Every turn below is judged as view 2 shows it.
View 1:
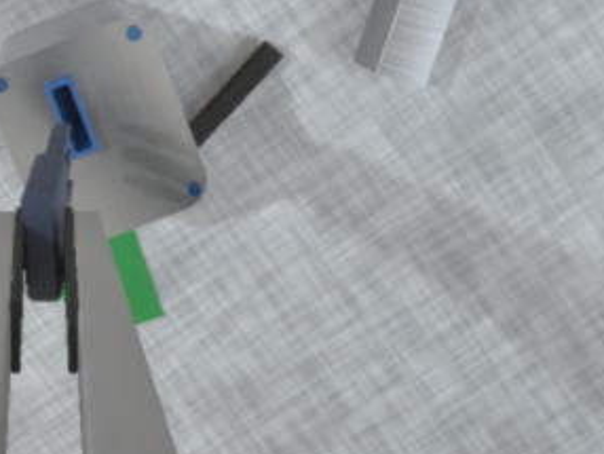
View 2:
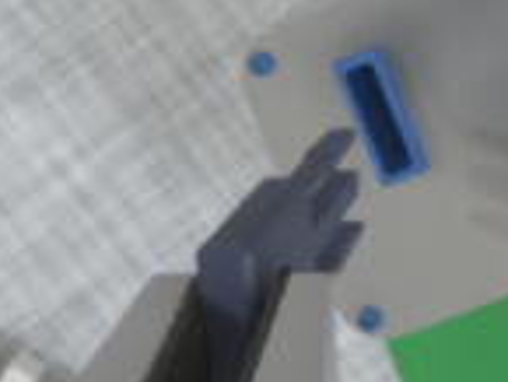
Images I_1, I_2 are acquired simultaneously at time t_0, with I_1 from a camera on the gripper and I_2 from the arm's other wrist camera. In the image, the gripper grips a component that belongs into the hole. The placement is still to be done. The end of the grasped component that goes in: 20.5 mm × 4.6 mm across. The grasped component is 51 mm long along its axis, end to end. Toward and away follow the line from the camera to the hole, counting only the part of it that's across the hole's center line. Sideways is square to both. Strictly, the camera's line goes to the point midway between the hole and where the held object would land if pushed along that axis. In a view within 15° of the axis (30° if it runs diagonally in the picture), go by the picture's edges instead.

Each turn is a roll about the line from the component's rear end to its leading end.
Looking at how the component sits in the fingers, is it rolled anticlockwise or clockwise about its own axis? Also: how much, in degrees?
Anticlockwise, 3°
